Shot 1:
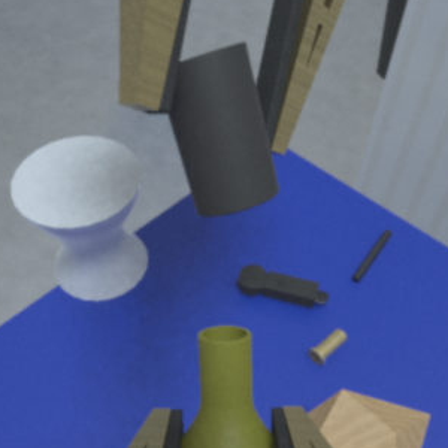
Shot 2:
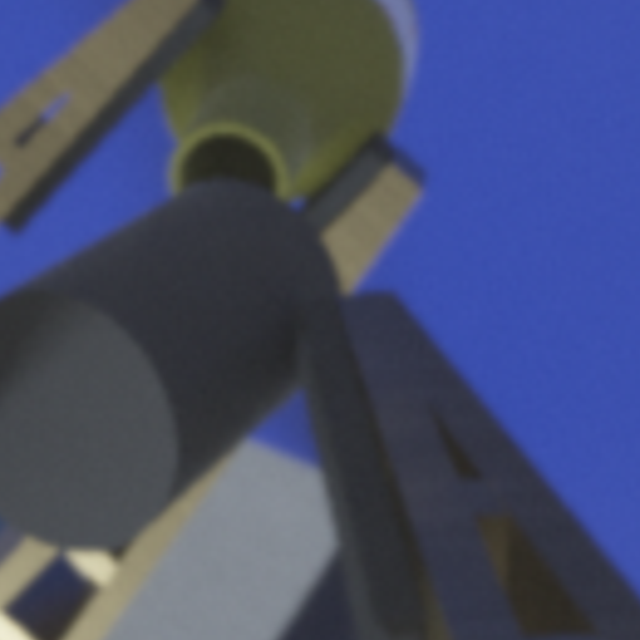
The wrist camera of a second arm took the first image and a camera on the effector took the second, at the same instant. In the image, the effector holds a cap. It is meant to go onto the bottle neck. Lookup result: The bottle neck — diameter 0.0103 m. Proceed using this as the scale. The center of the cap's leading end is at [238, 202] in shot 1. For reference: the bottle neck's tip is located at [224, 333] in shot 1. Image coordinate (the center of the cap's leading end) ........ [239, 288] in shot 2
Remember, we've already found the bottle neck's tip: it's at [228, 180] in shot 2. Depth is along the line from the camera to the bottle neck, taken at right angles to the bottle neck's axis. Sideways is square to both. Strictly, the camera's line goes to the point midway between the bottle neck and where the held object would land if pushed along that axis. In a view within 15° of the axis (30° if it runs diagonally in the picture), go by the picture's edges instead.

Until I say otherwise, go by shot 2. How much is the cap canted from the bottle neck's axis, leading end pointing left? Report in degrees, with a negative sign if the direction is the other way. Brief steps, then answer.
Leading end at [239, 288]
20 mm back along its center line: [99, 390]
If it were straight, that would be at [183, 422]
The difference has a component of 90.0 px left
At about 17.03 px/mm, that's 90.0 / 17.03 = 5.3 mm
Its tail end leans asin(5.3 / 20) = 15° that way, so its leading end points right
Answer: -15
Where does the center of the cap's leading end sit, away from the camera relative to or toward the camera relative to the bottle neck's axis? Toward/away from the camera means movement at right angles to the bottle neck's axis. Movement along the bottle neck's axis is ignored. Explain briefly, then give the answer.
Shot 2: leading end at [239, 288], bottle neck at [228, 180]
Shot 1: leading end at [238, 202], bottle neck at [224, 333]
Let g be the gap along the axis, d the offset away from shot 2's camera, and s the offset to the right in shot 2
s ≈ 4.2 mm
In shot 2 it looks 6.3 mm out along the axis: 0.38 g + 0.93 d - 0.03 s = 6.3
In shot 1 it looks 24.1 mm out along the axis: 0.95 g - 0.31 d + 0.1 s = 24.1
Solving: g = 24.0 mm, d = -2.9 mm
Answer: Toward
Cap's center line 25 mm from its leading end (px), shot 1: [200, 58]
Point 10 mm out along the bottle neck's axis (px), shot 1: [223, 282]
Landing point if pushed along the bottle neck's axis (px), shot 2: [287, 173]
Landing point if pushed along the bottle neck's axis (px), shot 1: [240, 326]
